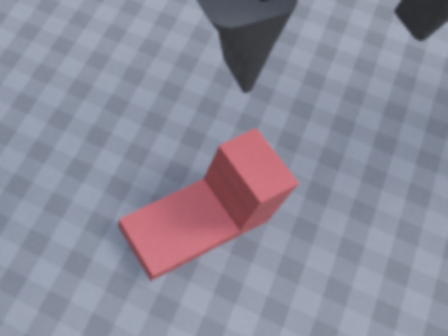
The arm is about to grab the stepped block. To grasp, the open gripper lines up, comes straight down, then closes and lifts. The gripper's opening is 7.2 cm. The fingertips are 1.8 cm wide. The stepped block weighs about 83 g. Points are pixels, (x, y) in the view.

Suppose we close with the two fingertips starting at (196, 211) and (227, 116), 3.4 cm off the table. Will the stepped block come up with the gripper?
No
